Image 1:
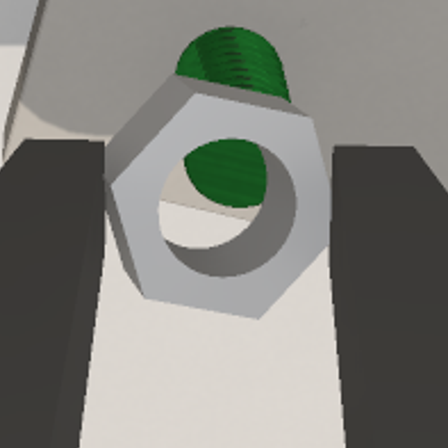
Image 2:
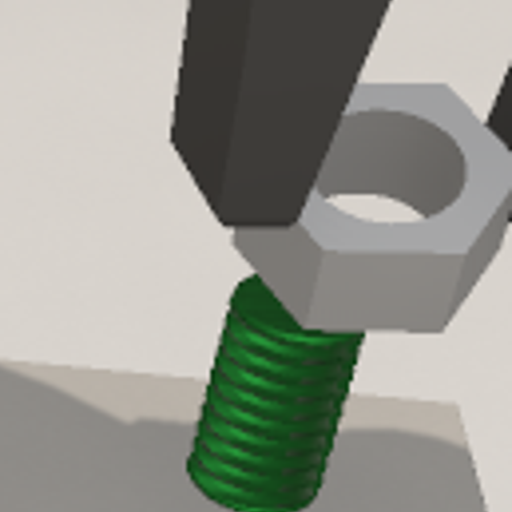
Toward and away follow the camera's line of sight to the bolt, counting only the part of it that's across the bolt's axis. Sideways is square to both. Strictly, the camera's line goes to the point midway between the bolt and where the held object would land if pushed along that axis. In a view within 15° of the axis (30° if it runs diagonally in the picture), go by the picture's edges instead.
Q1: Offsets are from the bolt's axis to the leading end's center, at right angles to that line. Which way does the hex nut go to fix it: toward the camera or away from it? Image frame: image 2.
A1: Toward the camera, 1.7 mm.

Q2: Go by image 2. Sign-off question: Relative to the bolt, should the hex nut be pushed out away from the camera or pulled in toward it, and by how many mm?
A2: In toward the camera, 1.7 mm

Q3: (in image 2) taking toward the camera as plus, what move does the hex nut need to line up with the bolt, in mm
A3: +1.7 mm

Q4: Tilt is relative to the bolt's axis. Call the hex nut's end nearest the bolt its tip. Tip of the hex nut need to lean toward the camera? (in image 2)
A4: Yes

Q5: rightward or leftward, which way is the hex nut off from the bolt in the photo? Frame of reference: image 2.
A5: rightward
